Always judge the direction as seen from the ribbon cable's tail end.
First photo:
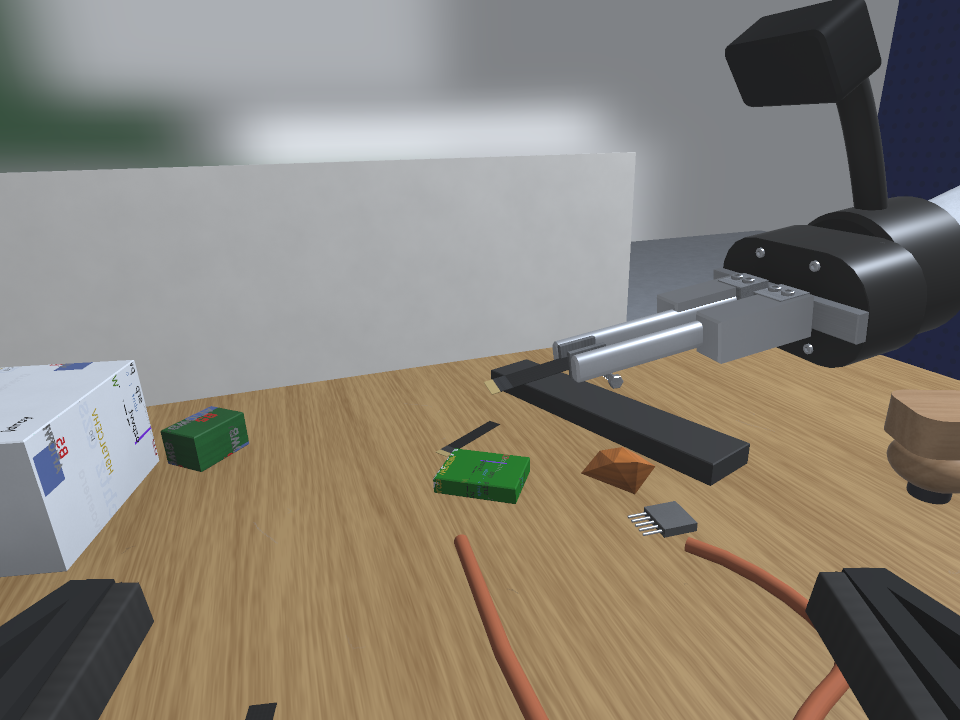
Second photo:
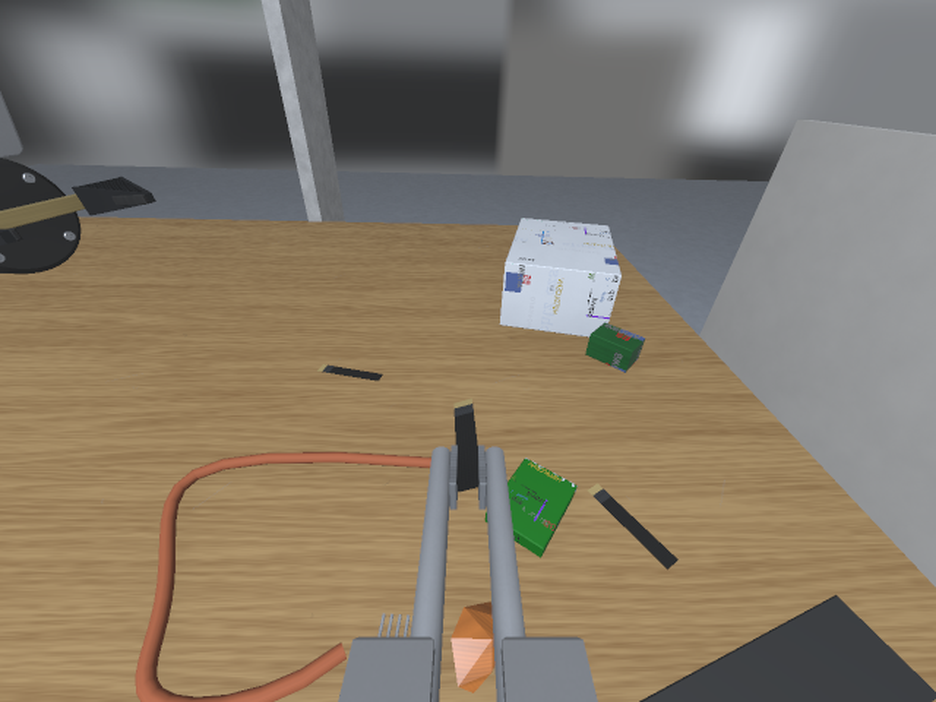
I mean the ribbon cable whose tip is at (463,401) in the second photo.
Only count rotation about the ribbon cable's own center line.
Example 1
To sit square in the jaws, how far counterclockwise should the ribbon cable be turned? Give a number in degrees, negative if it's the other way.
-16
